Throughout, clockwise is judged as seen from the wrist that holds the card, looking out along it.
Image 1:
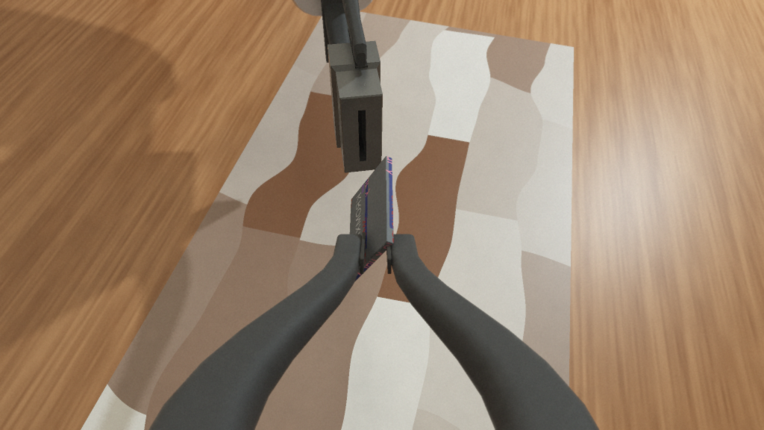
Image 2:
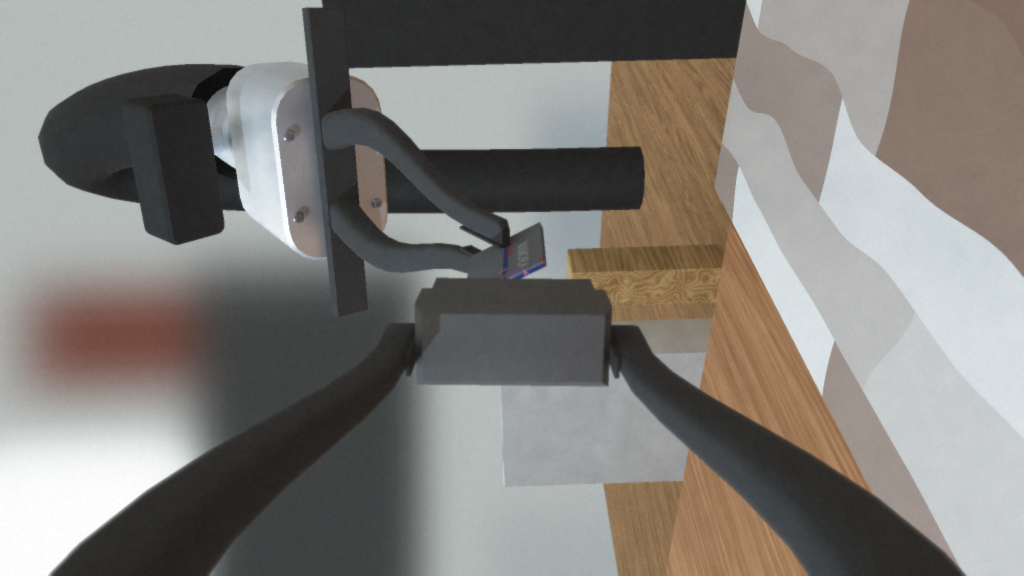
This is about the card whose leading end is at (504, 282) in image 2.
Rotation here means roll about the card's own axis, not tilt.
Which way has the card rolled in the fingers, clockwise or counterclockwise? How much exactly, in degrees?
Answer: 28° clockwise
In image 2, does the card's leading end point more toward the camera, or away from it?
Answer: toward
